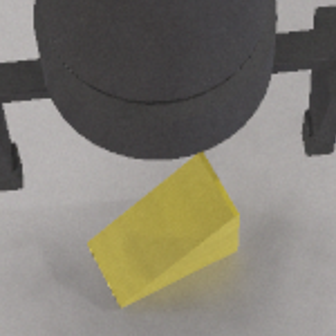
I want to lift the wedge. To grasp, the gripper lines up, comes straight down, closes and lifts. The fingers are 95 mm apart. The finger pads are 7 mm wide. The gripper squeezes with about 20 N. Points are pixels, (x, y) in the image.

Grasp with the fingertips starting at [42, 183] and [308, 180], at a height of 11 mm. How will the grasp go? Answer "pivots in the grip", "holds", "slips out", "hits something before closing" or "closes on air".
slips out
